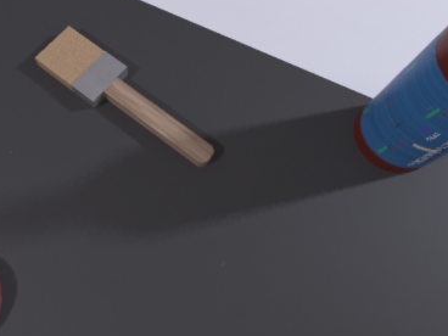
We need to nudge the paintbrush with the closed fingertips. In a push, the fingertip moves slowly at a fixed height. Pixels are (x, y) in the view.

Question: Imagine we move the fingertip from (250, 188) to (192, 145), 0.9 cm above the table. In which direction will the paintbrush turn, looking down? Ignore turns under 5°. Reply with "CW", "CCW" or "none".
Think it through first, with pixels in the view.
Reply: In the view, it goes mostly left.
The center of mass is at (111, 88).
The push's line passes through the center of mass.
Pushing left, through the center of mass, slides it with almost no turn.
Answer: none
